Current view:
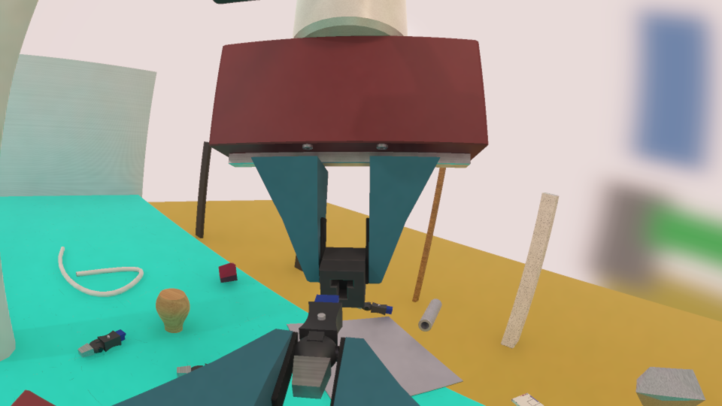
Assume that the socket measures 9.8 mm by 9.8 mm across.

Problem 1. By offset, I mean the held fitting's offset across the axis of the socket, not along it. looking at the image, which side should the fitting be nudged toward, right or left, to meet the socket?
right
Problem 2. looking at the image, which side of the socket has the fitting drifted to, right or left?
left
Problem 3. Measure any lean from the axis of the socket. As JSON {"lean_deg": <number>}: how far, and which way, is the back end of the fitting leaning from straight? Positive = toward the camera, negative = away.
{"lean_deg": 6}
